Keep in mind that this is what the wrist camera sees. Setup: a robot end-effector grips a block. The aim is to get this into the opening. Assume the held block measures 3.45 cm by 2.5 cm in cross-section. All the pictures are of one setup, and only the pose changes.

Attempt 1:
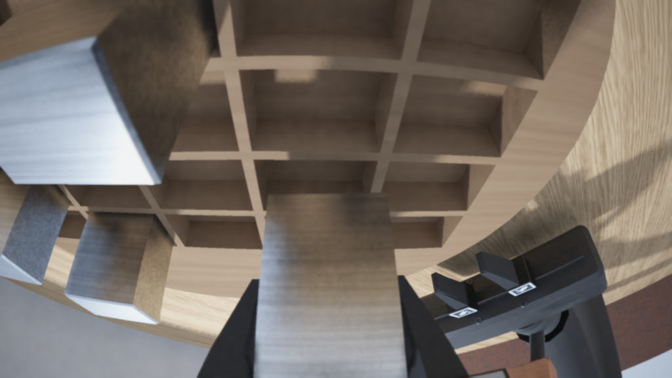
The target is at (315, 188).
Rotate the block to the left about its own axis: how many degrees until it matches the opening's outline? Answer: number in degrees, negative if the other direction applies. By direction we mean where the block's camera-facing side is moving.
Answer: -3
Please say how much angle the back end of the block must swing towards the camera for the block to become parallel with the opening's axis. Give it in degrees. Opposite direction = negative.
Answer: 0
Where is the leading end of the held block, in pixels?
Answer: (328, 214)
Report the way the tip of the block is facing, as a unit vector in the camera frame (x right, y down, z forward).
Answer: [-0.02, -0.80, 0.60]

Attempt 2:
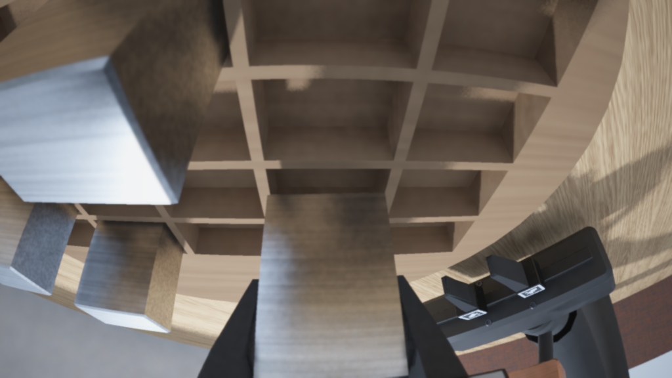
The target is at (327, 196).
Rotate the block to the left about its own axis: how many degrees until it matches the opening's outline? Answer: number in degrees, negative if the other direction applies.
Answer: -2
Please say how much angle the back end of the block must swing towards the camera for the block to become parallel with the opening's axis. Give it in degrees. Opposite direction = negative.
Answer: -2
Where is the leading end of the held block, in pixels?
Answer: (326, 215)
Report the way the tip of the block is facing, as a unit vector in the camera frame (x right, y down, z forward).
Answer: [-0.03, -0.79, 0.62]

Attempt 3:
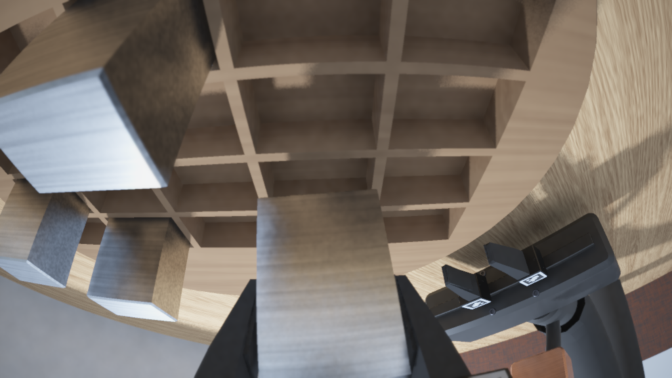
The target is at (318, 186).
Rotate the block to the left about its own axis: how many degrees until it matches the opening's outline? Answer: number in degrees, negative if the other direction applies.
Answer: +1
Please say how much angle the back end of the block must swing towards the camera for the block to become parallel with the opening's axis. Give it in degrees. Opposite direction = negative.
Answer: +2
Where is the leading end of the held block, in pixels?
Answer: (318, 214)
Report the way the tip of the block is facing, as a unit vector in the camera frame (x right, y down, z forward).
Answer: [-0.10, -0.82, 0.57]

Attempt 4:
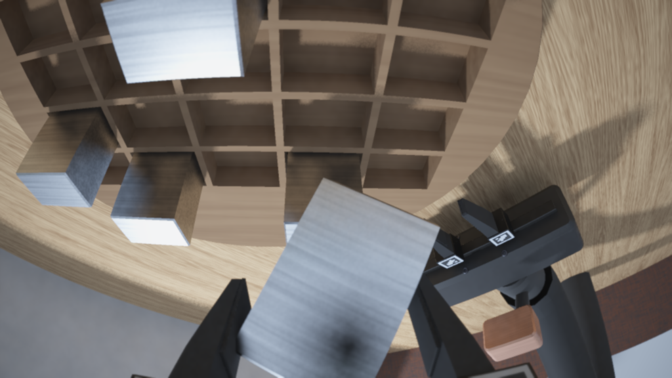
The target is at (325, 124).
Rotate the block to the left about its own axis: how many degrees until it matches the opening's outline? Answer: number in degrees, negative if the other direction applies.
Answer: -4
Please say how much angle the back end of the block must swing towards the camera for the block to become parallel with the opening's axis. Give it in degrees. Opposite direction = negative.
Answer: +10
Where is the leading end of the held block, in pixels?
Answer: (378, 215)
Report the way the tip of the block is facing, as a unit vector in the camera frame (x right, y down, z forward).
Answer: [0.44, -0.82, 0.36]

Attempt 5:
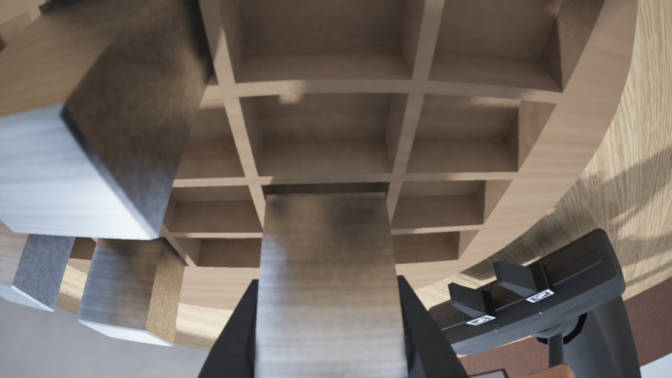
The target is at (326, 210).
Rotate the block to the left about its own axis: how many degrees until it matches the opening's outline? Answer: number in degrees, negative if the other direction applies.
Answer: 0
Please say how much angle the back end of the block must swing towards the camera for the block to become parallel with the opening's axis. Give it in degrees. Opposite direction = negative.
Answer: 0
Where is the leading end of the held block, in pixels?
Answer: (326, 214)
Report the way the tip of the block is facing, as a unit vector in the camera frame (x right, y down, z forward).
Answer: [-0.04, -0.80, 0.60]

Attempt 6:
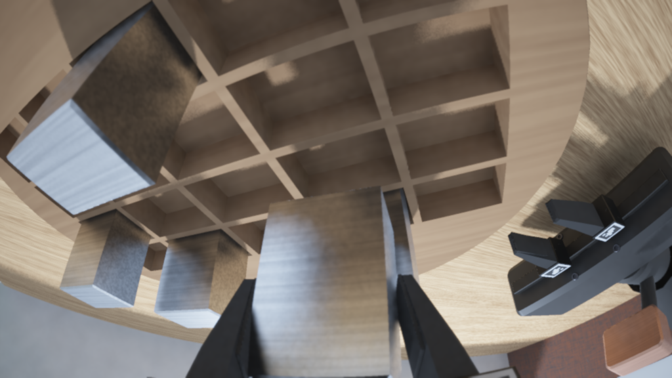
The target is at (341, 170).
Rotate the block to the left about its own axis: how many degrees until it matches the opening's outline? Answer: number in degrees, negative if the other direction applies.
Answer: +3
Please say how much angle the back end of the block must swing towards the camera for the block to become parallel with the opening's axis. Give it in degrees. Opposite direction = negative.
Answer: -2
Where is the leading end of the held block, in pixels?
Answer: (334, 216)
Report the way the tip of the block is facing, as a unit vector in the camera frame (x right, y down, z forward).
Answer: [0.03, -0.76, 0.65]

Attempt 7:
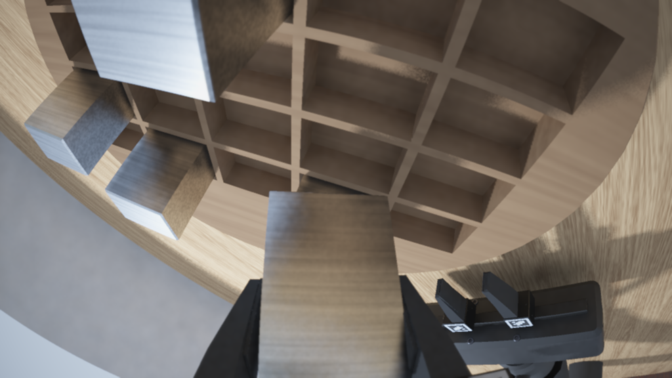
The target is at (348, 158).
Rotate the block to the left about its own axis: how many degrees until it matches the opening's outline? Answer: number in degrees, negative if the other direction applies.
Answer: +1
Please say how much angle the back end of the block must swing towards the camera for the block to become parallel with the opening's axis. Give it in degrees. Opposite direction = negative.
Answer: -5
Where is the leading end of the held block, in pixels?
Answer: (325, 214)
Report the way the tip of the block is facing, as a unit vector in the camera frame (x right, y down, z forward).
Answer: [-0.04, -0.80, 0.60]

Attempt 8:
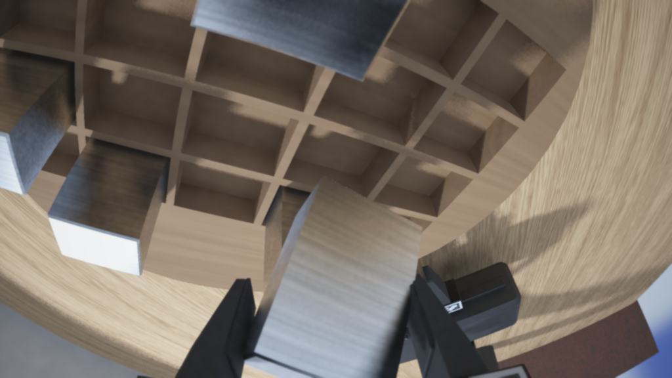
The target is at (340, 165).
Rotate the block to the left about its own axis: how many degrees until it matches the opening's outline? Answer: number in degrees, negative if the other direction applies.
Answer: 0
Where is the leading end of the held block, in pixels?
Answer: (356, 219)
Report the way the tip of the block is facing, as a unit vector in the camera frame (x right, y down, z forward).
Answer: [0.26, -0.73, 0.63]
